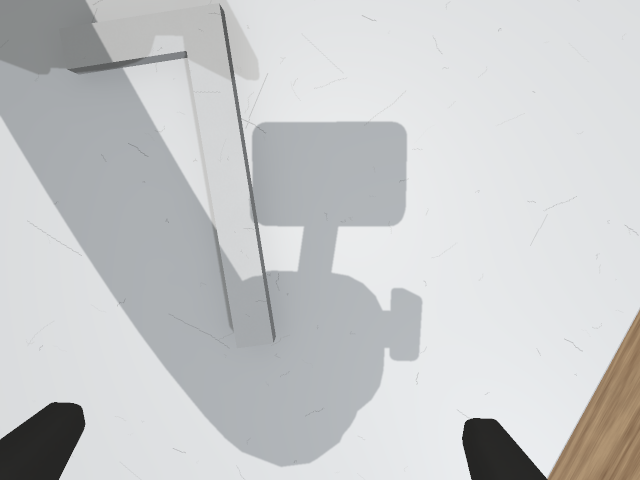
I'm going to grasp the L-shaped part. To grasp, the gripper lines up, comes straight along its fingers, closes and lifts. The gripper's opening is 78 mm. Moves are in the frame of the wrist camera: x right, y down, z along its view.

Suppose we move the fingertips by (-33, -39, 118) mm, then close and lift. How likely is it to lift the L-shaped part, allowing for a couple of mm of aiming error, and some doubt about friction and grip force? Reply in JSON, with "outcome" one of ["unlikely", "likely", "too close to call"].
{"outcome": "likely"}
